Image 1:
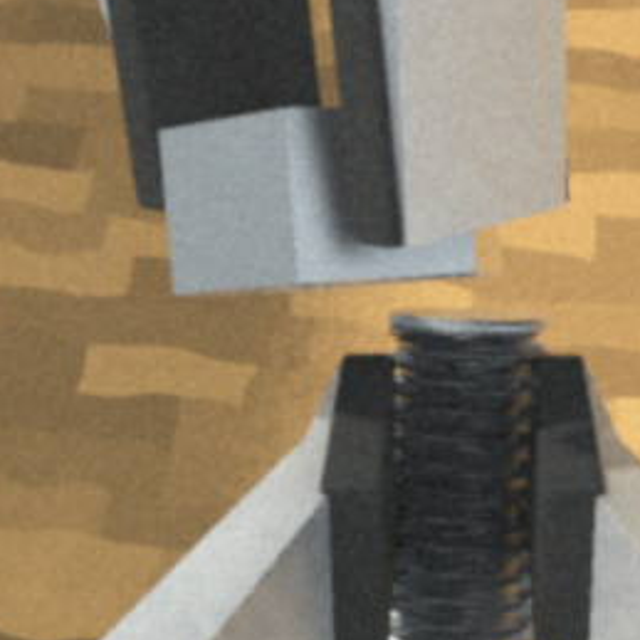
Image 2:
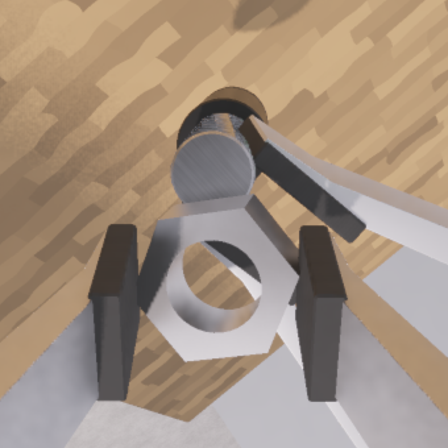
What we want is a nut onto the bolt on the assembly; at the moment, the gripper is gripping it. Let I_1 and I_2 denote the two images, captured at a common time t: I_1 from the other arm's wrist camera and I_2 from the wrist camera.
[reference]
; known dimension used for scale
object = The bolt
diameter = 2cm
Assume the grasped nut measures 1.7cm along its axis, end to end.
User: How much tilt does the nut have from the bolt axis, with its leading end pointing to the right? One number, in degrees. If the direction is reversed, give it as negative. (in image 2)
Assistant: 7.0

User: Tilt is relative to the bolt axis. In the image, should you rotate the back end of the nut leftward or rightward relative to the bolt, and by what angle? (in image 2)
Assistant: Rightward, 7.0°

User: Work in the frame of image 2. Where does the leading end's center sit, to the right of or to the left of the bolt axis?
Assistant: Right

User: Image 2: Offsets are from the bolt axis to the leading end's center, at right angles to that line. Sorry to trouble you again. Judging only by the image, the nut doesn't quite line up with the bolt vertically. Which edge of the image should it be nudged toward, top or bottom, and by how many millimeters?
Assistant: Top, 20.9 mm

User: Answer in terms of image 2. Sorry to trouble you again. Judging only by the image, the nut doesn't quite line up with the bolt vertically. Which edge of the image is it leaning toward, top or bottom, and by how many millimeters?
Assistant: Bottom, 20.9 mm

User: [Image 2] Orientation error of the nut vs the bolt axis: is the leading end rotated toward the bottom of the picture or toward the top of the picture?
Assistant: Up

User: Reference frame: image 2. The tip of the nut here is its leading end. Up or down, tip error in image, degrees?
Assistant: Up 1.9°
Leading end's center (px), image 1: [344, 285]
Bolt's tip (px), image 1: [469, 313]
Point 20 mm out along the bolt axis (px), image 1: [475, 139]
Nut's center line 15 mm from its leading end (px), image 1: [333, 144]
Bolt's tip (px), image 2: [212, 174]
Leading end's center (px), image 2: [226, 267]
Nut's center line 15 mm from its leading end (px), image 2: [215, 284]
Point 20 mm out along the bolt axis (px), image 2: [207, 186]
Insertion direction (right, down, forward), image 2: [0.02, -0.28, 0.96]
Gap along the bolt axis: 3.8 mm
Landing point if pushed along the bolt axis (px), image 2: [226, 263]
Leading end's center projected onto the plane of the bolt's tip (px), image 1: [343, 321]

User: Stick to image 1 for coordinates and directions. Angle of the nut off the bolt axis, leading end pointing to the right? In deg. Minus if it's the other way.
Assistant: 5.9

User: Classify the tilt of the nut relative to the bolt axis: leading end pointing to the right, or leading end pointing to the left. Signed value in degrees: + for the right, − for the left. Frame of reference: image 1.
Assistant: 5.9
